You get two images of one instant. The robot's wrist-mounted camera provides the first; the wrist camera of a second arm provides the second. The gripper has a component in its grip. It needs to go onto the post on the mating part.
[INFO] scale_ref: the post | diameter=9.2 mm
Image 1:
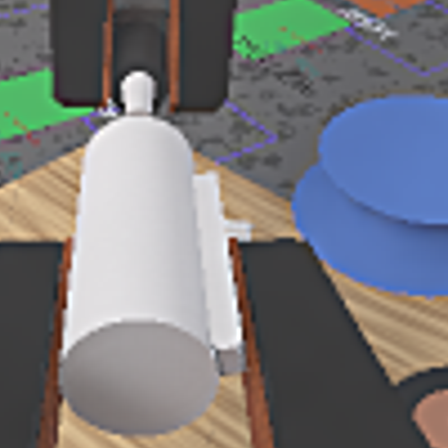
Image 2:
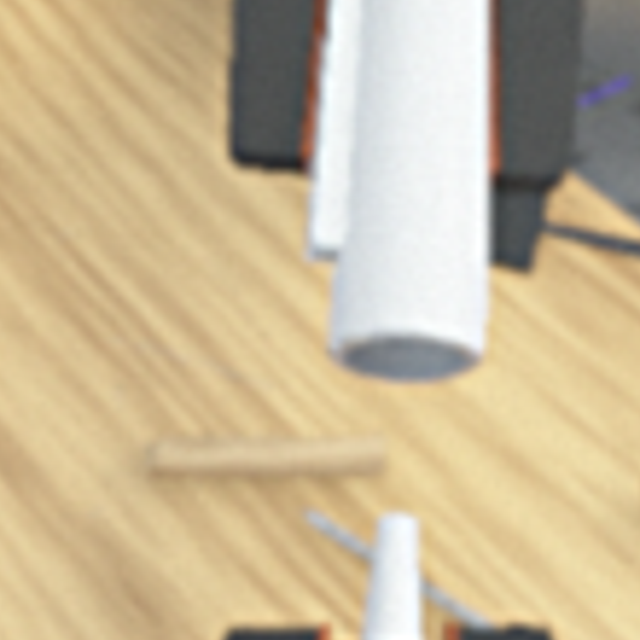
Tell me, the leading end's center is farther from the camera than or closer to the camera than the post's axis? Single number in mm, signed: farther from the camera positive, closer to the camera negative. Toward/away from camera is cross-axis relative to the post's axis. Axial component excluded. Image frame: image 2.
0.0
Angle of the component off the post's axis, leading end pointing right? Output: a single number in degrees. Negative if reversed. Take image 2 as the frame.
0
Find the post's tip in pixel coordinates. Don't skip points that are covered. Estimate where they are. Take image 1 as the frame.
(138, 118)
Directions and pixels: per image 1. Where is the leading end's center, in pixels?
(138, 164)
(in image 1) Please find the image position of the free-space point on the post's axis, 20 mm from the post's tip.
(138, 191)
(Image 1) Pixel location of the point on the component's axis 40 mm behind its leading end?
(138, 377)
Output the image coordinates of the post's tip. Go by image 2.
(397, 519)
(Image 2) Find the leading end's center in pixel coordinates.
(405, 360)
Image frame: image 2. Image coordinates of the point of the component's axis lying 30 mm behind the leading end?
(418, 49)
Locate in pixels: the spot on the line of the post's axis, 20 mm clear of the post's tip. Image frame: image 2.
(408, 284)
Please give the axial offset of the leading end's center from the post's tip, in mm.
13.3 mm
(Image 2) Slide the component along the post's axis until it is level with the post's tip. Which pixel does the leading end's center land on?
(397, 519)
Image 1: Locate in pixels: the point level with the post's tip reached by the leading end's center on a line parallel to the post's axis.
(138, 118)
